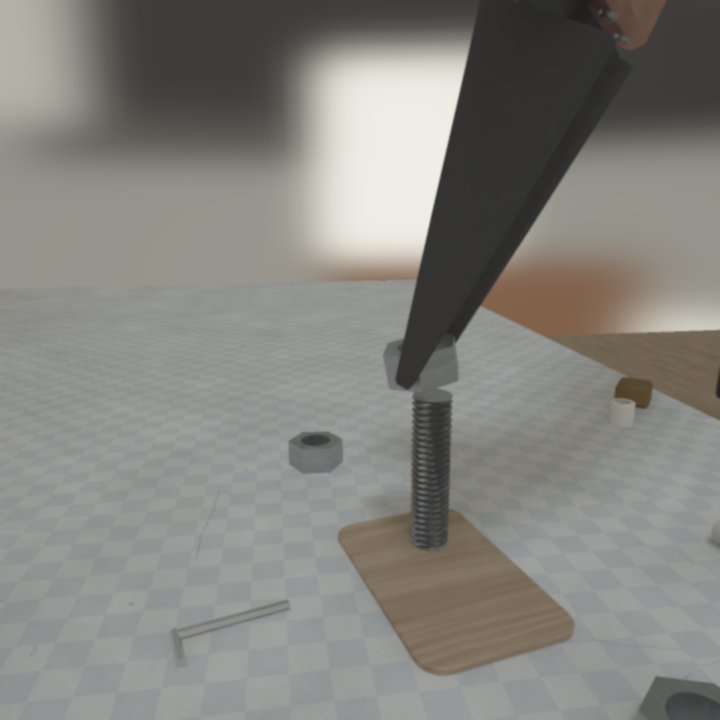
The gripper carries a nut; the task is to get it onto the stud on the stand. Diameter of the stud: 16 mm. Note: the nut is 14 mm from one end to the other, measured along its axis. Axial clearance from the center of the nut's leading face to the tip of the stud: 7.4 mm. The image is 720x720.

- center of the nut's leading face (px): (424, 378)
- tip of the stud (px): (432, 393)
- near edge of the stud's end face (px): (432, 399)
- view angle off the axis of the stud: 72.7°
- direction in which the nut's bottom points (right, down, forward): [0.19, 0.94, 0.30]
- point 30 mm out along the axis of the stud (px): (434, 317)
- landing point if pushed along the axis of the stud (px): (424, 396)
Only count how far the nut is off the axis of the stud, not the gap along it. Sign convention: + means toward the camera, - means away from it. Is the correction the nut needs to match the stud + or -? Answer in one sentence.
The correction is -.
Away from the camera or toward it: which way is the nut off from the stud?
toward
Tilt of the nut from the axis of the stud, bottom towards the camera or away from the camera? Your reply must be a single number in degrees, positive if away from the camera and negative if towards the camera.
4.7
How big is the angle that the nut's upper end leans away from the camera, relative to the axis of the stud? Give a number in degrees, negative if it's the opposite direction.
-4.7
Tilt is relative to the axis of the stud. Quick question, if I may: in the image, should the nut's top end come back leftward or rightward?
It should come back 10.1° rightward.
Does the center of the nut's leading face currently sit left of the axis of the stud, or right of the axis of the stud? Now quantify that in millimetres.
left, 3.2 mm
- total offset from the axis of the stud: 5.4 mm
